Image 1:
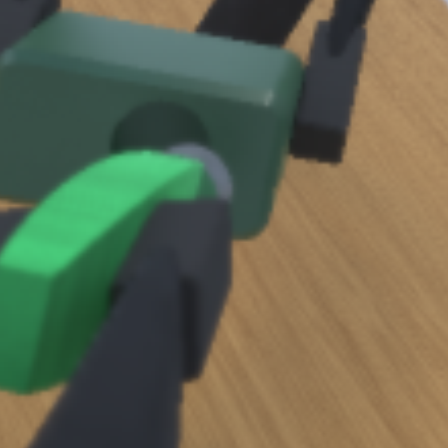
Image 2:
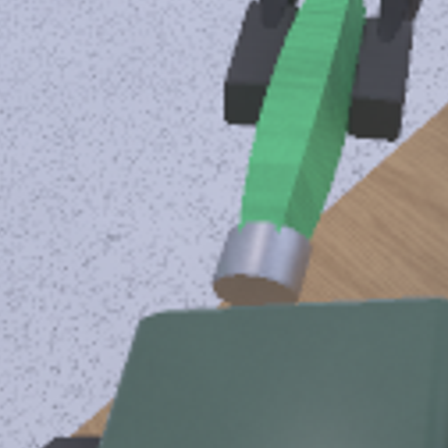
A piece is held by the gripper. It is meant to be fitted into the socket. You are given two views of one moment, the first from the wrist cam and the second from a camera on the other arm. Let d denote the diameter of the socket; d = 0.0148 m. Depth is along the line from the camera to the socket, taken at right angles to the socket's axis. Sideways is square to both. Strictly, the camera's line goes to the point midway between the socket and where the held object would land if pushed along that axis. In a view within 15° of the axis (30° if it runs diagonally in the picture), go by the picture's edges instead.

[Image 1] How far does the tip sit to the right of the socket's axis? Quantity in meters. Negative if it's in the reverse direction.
0.006

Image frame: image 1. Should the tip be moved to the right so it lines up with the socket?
No

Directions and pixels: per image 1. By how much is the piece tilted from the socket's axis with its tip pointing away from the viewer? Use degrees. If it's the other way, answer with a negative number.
5.5

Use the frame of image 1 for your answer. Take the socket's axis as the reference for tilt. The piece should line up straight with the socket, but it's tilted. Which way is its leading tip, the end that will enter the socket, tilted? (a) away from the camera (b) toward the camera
a

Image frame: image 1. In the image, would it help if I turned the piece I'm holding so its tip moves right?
No

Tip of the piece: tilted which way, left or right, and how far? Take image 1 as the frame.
8.4° to the right

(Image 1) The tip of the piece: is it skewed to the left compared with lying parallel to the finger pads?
No
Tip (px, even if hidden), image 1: (187, 190)
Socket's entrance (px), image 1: (160, 149)
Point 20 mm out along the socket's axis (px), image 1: (129, 199)
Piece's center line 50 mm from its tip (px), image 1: (57, 291)
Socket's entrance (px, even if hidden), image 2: (282, 342)
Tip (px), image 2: (254, 294)
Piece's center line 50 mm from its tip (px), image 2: (330, 39)
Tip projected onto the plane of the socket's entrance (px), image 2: (241, 350)
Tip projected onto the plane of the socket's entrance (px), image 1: (198, 167)
